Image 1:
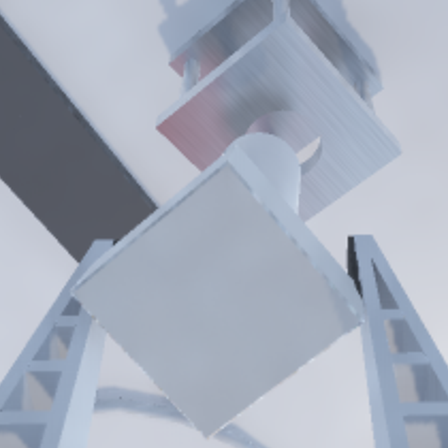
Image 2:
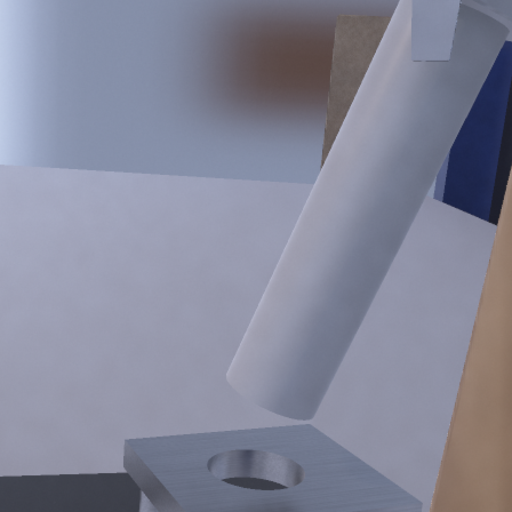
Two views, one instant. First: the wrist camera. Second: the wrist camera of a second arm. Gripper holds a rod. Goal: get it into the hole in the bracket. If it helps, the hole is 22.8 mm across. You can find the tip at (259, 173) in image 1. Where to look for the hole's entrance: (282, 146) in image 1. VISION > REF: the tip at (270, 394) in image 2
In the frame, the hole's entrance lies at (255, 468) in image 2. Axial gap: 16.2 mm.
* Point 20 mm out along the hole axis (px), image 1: (284, 181)
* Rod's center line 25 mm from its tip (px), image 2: (316, 299)
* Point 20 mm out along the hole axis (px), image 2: (263, 387)
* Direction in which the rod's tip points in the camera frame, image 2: [-0.37, 0.88, 0.30]
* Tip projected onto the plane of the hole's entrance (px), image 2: (263, 458)
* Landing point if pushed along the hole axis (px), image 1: (259, 145)
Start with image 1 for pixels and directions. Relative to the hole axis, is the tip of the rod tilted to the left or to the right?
Right
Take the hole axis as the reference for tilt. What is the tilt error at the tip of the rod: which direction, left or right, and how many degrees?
Right, 3.1°
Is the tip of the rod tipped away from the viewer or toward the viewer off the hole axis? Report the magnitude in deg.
18.8 degrees away
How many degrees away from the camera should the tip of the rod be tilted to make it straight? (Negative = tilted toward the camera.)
-18.8°
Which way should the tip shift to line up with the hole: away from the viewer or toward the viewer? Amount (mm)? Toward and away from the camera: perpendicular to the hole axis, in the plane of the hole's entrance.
0 mm
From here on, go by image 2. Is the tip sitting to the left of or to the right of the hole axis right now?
Right
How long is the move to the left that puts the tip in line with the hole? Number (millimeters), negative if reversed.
+2
